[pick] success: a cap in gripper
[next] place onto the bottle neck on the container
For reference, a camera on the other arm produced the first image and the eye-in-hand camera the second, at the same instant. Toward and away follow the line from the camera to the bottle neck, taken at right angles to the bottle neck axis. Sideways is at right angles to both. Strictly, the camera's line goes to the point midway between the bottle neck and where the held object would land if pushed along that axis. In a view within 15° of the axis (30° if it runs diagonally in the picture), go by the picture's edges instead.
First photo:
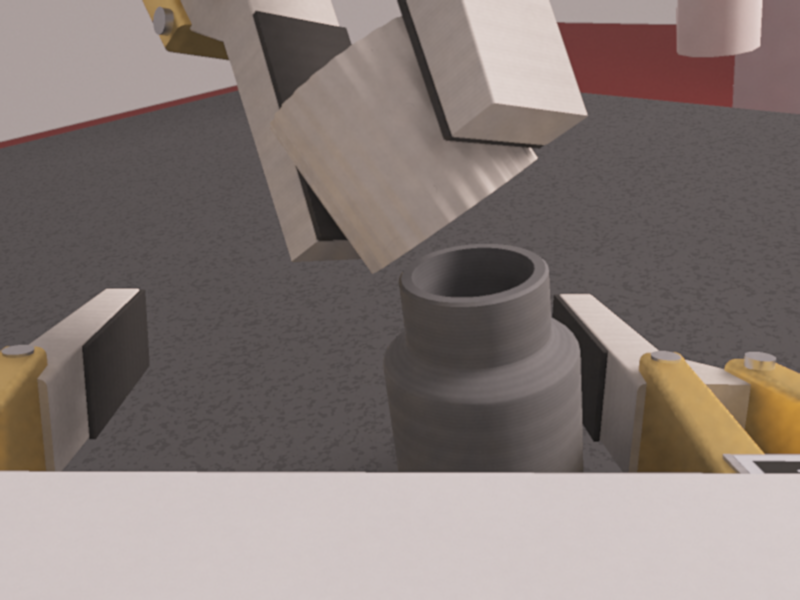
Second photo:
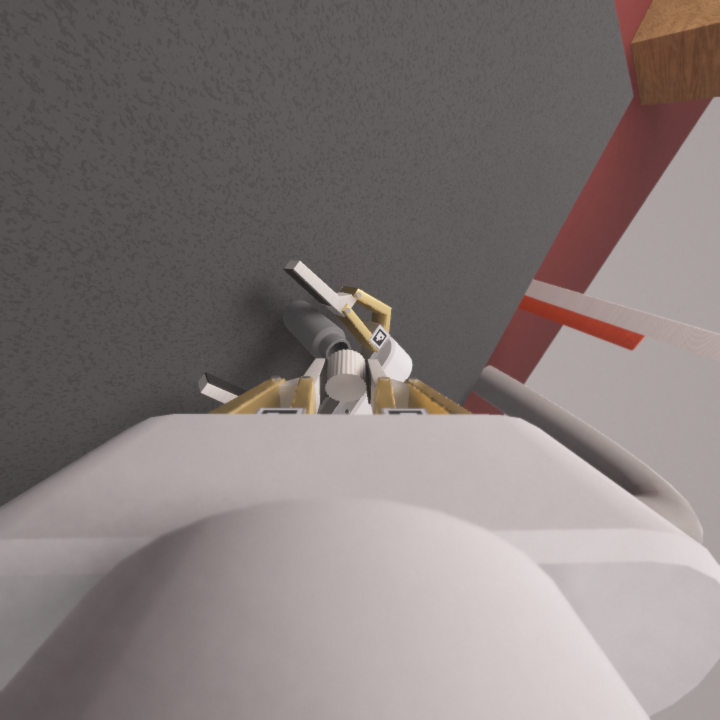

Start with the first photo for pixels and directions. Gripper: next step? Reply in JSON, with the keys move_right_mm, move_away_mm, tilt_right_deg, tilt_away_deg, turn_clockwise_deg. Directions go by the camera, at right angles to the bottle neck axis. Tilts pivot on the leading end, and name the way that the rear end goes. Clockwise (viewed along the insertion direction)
{"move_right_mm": 1.9, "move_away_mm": 4.0, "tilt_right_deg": 30, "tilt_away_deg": -18, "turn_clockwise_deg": 0}
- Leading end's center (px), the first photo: (453, 216)
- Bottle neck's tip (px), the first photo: (472, 271)
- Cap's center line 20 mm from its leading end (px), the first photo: (367, 92)
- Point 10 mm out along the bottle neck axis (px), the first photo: (466, 205)
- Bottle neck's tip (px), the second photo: (338, 352)
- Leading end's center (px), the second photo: (346, 364)
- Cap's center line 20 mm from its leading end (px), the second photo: (346, 384)
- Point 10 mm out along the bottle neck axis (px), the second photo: (345, 359)
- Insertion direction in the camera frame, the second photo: [-0.58, -0.50, 0.64]
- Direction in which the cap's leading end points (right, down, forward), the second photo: [-0.02, -0.64, 0.76]
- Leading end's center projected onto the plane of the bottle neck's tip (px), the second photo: (339, 357)
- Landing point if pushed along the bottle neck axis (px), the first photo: (460, 283)
